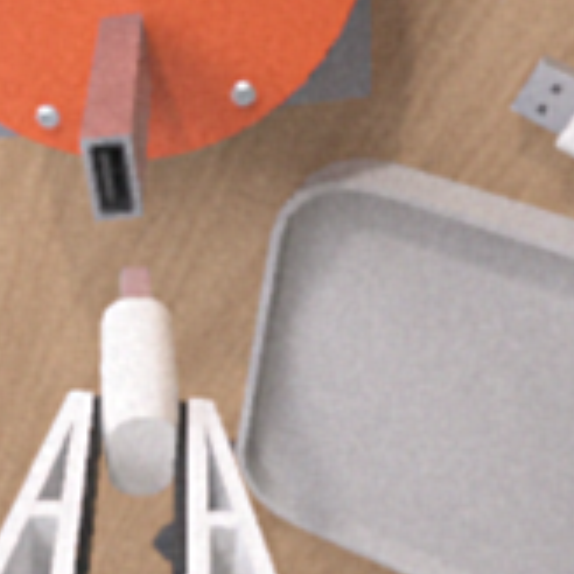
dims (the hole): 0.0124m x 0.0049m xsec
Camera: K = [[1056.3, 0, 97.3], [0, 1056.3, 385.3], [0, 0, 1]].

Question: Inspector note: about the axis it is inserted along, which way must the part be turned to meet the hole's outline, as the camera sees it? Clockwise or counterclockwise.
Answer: counterclockwise
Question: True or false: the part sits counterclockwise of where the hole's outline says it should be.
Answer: False.
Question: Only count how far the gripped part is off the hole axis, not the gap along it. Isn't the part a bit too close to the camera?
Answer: No
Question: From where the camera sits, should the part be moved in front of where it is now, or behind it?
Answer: in front
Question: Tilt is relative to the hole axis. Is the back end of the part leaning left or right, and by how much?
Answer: Right, 4°
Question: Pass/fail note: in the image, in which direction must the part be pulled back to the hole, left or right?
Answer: Left
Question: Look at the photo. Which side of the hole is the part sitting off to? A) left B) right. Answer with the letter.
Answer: B
